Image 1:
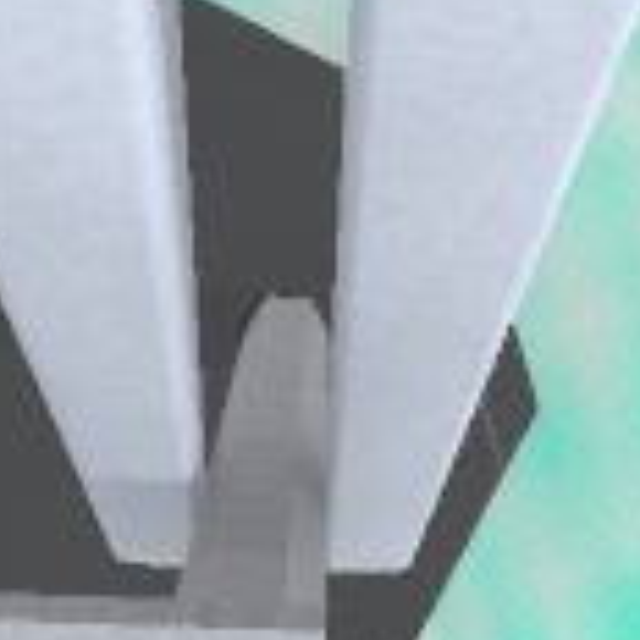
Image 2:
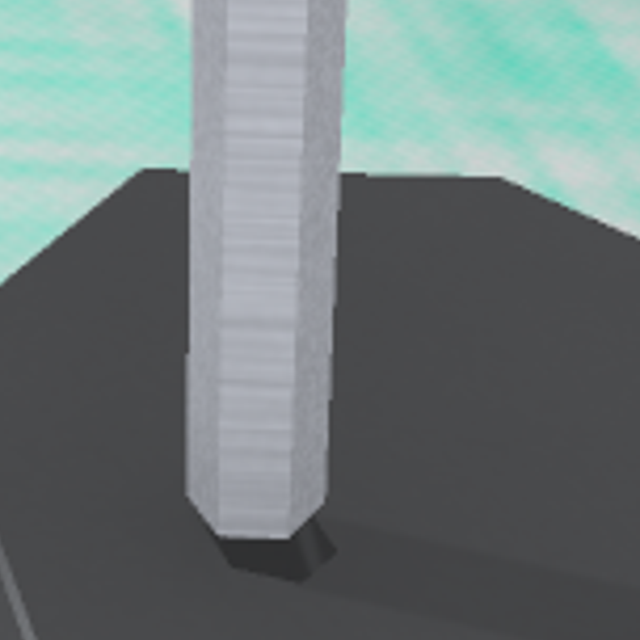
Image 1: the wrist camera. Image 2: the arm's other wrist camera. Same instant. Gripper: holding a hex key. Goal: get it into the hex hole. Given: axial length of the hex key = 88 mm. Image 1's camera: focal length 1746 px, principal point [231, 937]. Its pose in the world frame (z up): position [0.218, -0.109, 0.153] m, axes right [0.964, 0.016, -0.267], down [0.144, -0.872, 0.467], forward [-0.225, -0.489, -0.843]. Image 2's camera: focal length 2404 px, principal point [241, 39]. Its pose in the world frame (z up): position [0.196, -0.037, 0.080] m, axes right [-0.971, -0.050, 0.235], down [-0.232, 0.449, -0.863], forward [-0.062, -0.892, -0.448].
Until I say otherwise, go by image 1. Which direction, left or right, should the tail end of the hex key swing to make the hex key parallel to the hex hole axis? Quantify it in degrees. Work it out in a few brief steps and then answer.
Leading end at [287, 334]
50 mm back along its center line: [266, 481]
If it were straight, that would be at [87, 481]
The difference has a component of 174.2 px right
At about 16.14 px/mm, that's 174.2 / 16.14 = 10.8 mm
Its tail end leans asin(10.8 / 50) = 12° that way, so its leading end points left
Answer: 12° left

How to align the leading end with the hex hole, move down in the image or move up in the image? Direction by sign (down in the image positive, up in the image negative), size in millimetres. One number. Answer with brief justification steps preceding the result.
Leading end at [287, 334], hex hole at [278, 335]
Gap along the axis ≈ 2.1 mm
Pushed straight in, it lands at [293, 330]
Its miss has a component of 5.5 px up in the image
Scale that way ≈ 12.24 px/mm
Offset = 5.5 / 12.24 = 0.4 mm
Answer: +0.4

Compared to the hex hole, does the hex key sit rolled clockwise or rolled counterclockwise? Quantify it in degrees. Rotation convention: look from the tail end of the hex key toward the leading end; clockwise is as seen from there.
0°

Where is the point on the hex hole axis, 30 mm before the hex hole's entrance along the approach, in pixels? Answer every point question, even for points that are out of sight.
[175, 409]

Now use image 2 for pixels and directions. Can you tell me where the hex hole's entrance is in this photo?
[269, 536]

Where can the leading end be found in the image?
[255, 505]

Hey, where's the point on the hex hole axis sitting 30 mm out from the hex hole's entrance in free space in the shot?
[423, 39]

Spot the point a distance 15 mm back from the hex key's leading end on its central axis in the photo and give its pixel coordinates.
[262, 259]

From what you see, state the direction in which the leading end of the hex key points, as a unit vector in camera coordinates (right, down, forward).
[-0.02, 0.89, 0.46]

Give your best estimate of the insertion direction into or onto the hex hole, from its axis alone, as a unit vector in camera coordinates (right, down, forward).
[-0.23, 0.86, 0.45]

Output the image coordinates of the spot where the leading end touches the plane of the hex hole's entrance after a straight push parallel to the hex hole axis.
[246, 536]

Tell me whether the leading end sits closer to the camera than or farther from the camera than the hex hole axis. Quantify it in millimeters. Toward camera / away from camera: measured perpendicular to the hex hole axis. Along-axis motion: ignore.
0.6 mm closer
